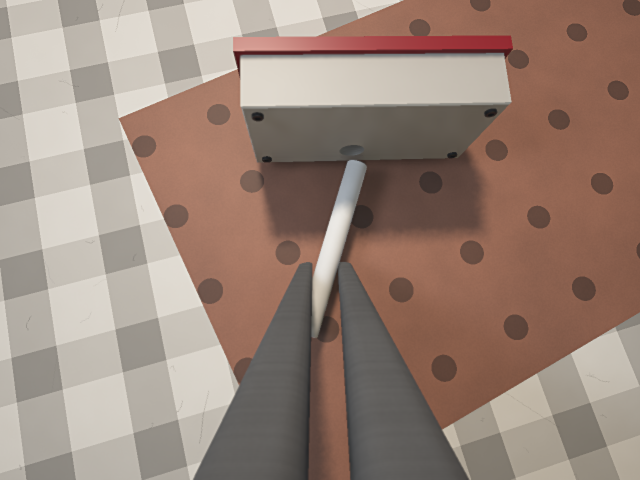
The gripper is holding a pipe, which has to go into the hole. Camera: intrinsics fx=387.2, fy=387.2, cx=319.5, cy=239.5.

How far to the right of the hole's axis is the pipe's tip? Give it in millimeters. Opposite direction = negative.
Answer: +2.1
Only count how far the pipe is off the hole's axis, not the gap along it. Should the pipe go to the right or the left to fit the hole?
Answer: It should go to the left.
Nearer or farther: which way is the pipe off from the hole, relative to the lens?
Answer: Farther
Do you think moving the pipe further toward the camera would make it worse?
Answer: No
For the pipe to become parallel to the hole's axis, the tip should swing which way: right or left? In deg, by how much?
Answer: 19 deg left
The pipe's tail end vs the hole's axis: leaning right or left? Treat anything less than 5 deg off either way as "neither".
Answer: Left
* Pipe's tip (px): (357, 164)
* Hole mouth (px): (351, 150)
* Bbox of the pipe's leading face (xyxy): [347, 160, 366, 169]
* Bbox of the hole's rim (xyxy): [339, 145, 364, 155]
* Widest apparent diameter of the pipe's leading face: 20 px
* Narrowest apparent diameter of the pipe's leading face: 8 px
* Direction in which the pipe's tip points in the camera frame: [0.29, -0.94, 0.18]
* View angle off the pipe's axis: 68 deg
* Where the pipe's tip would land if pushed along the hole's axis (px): (356, 156)
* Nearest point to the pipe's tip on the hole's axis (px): (352, 159)
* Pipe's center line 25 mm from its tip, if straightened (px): (360, 215)
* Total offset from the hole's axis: 7.4 mm
